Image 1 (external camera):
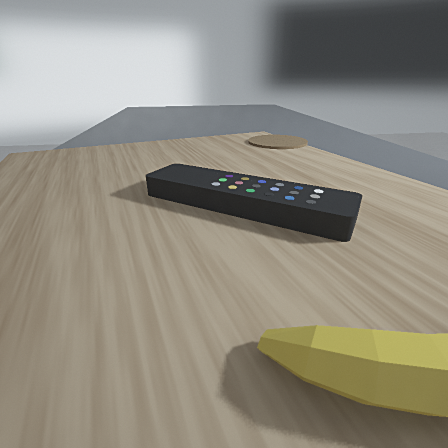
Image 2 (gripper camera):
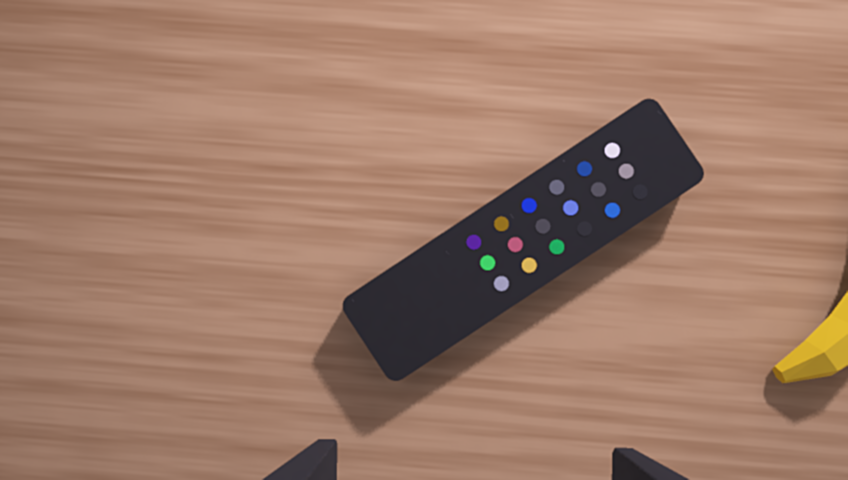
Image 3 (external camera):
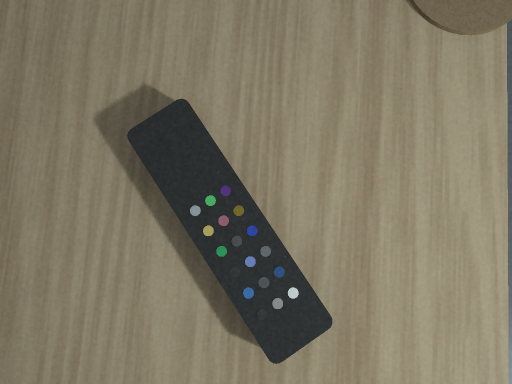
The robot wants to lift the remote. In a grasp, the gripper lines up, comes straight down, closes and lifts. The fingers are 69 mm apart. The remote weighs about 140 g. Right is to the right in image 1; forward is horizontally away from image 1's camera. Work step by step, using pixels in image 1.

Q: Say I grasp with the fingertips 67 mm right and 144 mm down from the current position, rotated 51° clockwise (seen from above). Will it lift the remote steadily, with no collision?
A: Open fingertips: (225, 205) and (255, 178)
Their height above the table: 13 mm
Way in: clear.
The fingers overlap it by 7 mm from their tips.
Width at the pads: 49 mm
Once gripped, the pads press on it about 5° from head-on.
Weight: about 140 g
Center of mass: (243, 194), 2 mm horizontally from the middle of where it's gripped
The pads can hold that.
Answer: Yes
